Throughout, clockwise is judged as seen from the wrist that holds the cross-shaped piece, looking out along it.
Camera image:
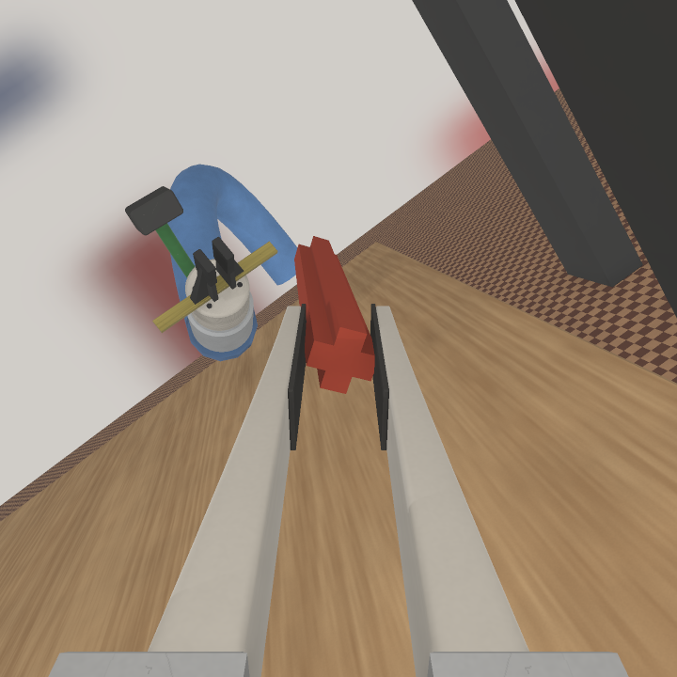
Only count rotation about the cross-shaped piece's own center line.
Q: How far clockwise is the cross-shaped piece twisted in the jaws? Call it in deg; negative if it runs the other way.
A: 17

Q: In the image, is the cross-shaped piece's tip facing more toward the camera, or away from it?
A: away
